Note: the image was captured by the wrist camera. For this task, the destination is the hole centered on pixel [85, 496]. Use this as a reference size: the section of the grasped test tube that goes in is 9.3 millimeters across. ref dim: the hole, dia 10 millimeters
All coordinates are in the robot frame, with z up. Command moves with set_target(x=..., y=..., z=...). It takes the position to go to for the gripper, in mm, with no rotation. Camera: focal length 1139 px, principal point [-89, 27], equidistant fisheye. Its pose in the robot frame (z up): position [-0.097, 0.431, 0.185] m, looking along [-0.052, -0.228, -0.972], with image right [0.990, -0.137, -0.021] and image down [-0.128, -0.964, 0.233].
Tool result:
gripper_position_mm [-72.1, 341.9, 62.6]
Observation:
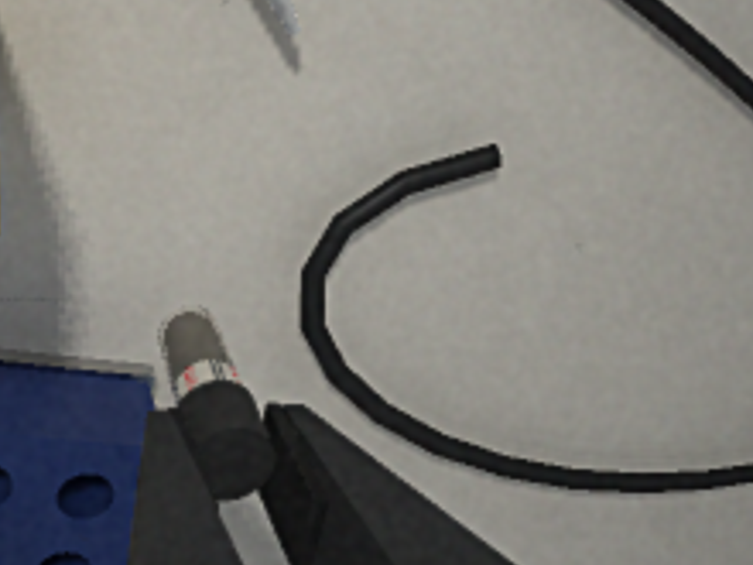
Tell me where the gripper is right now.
[-72.1, 341.9, 62.6]
